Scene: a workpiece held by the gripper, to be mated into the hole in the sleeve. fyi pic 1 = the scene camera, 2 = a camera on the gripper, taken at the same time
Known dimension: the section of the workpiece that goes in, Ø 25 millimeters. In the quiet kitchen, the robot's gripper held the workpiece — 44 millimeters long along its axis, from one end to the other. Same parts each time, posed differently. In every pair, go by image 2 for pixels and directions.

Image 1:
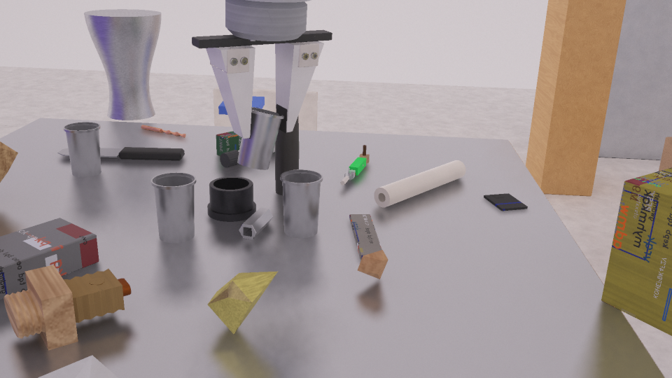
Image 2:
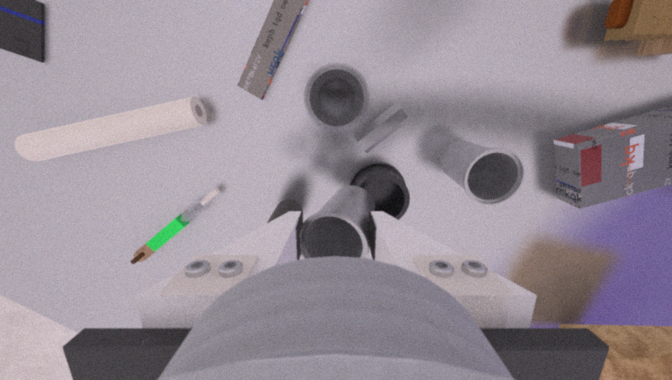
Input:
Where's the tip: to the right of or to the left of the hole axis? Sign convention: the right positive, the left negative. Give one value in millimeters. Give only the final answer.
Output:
-17.1
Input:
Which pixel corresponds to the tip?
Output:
[352, 206]
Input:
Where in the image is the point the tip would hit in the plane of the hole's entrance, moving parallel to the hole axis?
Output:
[351, 198]
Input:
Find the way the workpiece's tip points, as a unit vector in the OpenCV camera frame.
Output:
[0.26, -0.33, 0.91]
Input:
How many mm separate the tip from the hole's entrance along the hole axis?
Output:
12.3 mm

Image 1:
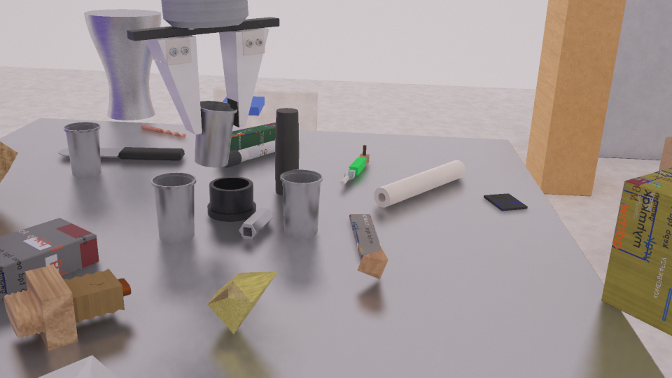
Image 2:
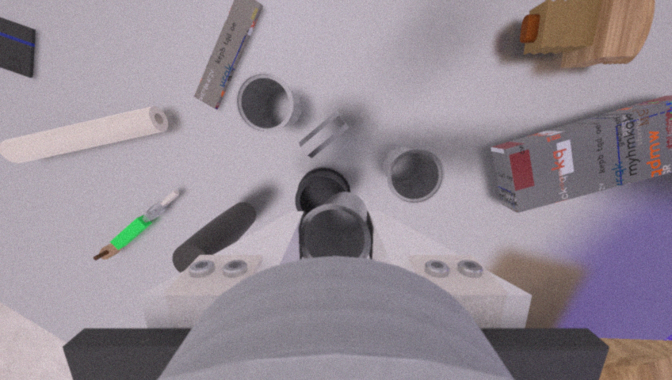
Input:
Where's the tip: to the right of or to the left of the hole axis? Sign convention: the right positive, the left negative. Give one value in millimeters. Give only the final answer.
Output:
15.6
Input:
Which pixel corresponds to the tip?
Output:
[345, 213]
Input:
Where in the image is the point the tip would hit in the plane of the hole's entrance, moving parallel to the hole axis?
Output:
[345, 203]
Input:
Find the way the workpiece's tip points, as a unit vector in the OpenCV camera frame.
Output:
[0.15, -0.18, 0.97]
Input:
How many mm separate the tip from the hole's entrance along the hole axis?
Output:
20.0 mm

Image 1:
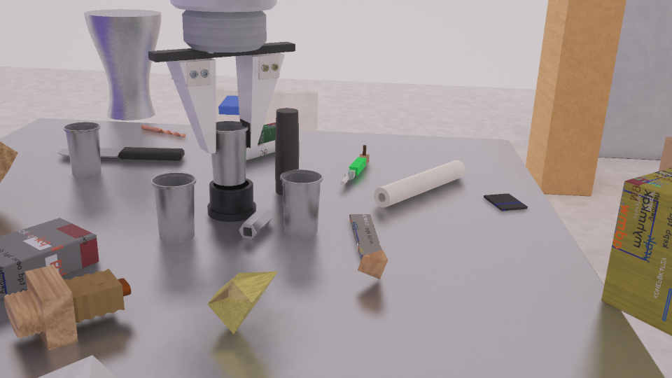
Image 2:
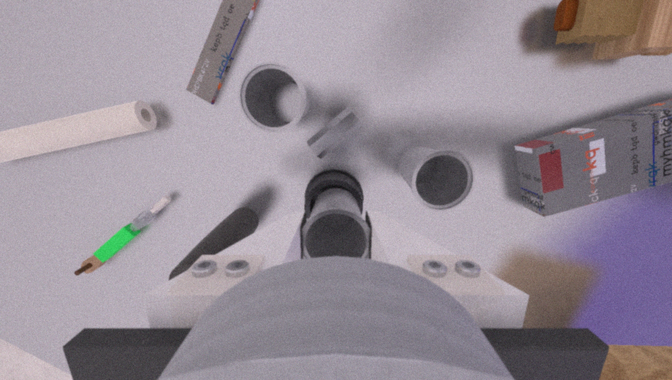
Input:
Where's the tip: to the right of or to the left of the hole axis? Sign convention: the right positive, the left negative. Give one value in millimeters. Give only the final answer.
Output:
1.4
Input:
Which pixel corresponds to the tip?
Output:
[335, 209]
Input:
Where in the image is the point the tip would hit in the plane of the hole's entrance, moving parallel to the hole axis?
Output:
[336, 207]
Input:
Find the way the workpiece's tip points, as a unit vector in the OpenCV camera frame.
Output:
[0.00, -0.27, 0.96]
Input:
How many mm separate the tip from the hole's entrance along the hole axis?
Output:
3.0 mm
